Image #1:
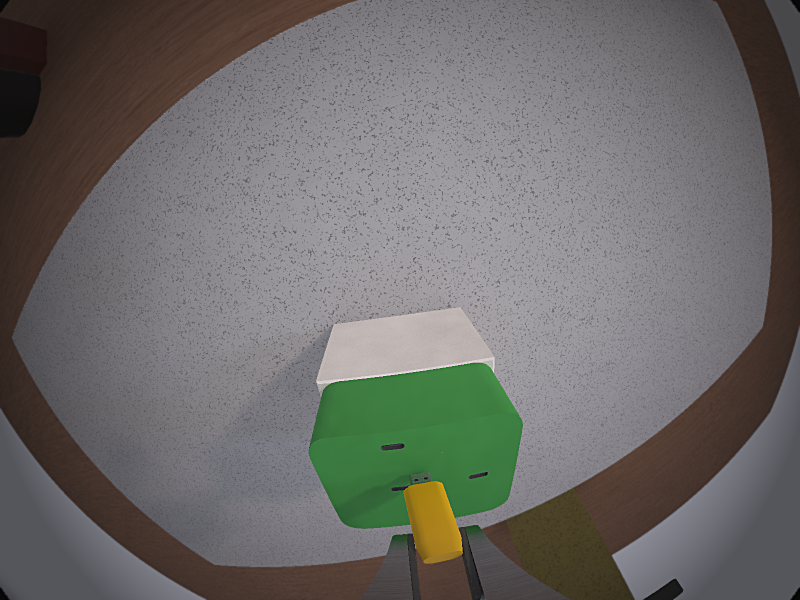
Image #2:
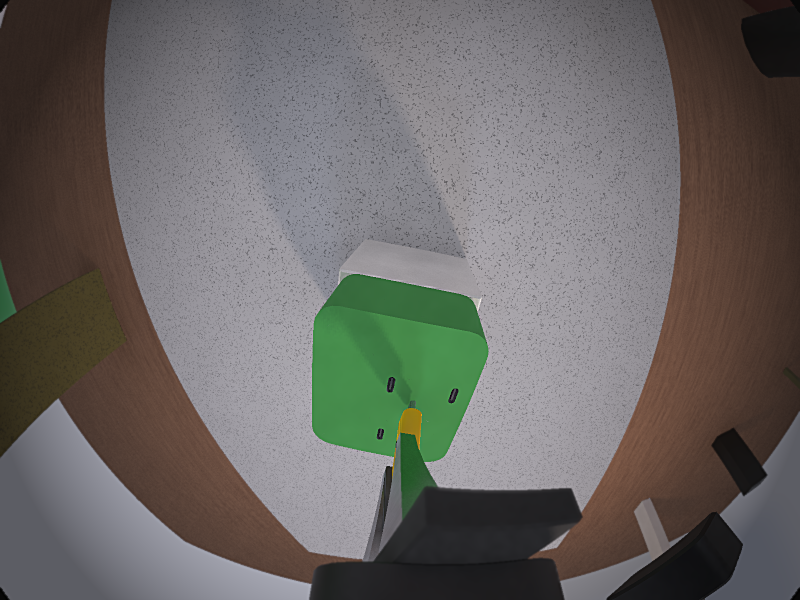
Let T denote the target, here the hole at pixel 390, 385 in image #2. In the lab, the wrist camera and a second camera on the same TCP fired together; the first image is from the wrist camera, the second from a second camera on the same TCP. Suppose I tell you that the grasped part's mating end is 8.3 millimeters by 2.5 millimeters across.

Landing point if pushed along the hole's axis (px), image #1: (418, 471)

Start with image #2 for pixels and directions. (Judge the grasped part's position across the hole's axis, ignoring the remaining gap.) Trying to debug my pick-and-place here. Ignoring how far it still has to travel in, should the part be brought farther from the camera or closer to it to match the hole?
Closer

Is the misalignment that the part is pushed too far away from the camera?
Yes

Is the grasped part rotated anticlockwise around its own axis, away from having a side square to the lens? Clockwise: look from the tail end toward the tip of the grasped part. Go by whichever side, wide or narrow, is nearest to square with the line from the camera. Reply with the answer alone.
No
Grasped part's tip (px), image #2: (411, 406)
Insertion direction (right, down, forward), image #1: [-0.07, -0.33, 0.94]
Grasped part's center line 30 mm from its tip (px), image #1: (438, 539)

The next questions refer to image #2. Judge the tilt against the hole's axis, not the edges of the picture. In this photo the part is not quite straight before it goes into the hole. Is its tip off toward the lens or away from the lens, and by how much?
Toward the lens, 5.2°
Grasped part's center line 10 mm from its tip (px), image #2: (409, 424)
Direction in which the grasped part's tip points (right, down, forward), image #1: [-0.16, -0.31, 0.94]
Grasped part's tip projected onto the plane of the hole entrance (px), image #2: (411, 403)
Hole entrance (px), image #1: (401, 488)
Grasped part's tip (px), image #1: (419, 474)

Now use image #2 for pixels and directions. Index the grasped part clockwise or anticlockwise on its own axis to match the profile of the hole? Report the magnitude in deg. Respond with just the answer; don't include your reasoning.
Anticlockwise, 4.0°
